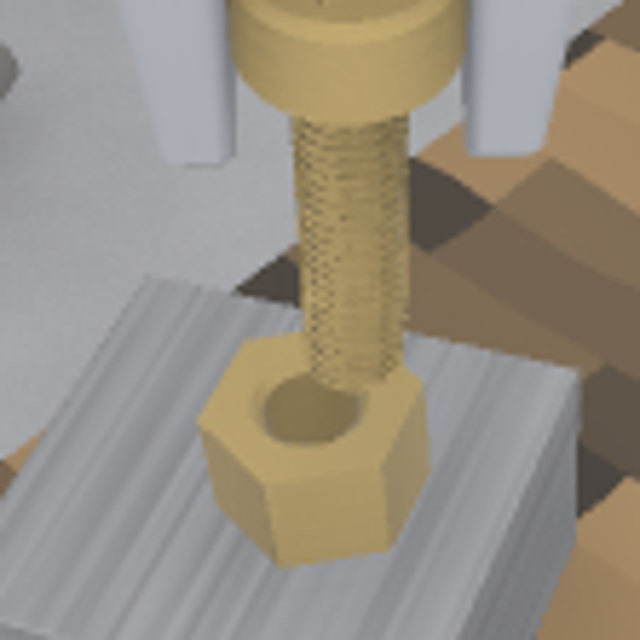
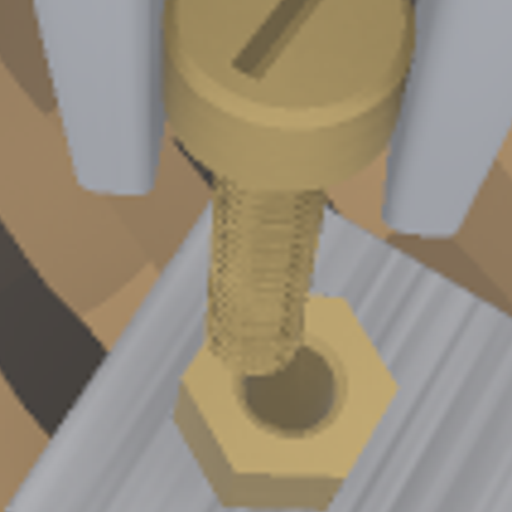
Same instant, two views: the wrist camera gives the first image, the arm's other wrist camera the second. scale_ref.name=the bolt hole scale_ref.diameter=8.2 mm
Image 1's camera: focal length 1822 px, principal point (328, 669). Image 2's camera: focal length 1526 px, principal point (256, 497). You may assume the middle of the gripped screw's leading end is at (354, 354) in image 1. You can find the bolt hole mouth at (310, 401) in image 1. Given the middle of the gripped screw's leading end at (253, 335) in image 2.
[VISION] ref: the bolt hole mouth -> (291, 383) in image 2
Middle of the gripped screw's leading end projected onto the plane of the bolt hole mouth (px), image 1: (361, 408)
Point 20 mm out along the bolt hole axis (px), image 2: (329, 288)
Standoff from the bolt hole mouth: 6.0 mm
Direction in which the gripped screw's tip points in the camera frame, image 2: [-0.06, 0.39, 0.92]
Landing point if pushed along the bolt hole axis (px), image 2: (244, 362)

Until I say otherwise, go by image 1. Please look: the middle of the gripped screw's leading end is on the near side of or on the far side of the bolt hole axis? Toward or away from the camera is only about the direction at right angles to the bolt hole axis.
Near side

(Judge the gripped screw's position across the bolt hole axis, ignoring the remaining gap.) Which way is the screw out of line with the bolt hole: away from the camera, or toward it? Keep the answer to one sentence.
It is out of line toward the camera.

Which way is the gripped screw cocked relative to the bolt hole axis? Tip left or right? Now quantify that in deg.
4 degrees left

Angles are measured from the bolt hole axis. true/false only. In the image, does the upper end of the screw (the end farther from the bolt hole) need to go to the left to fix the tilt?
true
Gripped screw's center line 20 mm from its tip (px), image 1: (350, 169)
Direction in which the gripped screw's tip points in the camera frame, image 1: [0.02, 0.49, 0.87]

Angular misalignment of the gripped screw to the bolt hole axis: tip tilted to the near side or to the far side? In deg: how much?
7 degrees to the far side

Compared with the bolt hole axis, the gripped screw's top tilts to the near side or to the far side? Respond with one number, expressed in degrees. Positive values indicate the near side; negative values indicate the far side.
7
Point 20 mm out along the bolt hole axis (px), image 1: (280, 209)
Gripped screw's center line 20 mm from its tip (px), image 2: (269, 196)

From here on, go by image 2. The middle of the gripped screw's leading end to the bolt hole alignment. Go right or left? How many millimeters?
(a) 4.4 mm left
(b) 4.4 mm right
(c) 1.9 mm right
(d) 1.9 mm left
b

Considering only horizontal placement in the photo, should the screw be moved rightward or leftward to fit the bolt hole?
It should be moved rightward.
